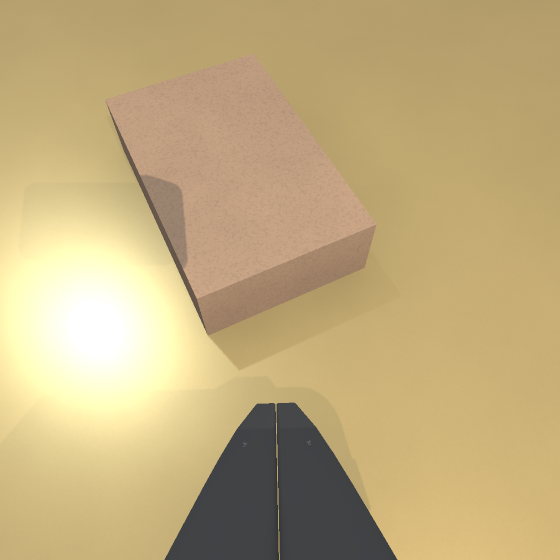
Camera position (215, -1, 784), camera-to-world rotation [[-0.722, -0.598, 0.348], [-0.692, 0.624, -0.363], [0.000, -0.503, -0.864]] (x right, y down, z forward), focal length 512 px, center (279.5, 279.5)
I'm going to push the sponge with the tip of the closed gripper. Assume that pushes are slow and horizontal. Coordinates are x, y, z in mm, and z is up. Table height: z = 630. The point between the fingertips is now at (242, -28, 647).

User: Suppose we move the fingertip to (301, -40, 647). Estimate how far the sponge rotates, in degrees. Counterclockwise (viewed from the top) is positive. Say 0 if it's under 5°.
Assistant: -16

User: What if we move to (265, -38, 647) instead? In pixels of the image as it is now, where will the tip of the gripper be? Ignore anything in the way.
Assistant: (242, 334)

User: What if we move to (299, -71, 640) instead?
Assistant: (245, 219)

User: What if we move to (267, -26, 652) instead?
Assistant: (205, 352)
